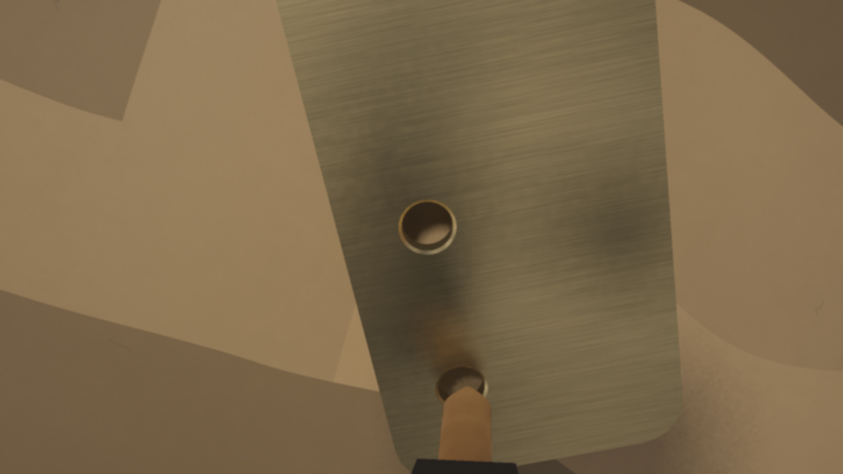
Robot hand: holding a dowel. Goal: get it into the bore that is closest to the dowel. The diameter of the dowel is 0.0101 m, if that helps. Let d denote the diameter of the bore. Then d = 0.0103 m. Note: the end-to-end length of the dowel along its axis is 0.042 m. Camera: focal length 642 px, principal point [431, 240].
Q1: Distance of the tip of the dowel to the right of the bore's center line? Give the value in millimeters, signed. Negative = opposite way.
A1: 1.3
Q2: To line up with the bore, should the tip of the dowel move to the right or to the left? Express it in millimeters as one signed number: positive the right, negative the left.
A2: -1.3
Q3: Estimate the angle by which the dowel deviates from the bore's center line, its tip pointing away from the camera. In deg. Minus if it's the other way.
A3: -4
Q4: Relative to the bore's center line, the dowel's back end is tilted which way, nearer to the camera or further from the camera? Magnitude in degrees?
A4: 4 degrees further
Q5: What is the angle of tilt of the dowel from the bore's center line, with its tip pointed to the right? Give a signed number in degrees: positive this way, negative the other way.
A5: 7
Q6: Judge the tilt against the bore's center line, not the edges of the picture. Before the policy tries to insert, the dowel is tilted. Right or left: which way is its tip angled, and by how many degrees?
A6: Right, 7 degrees
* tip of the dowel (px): [468, 391]
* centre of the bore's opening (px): [461, 388]
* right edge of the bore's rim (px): [485, 385]
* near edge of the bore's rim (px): [458, 368]
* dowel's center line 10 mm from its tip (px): [466, 423]
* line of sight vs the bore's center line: 34 degrees
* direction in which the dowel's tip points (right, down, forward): [0.08, -0.42, 0.90]
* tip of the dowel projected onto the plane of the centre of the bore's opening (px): [467, 388]
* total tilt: 8 degrees
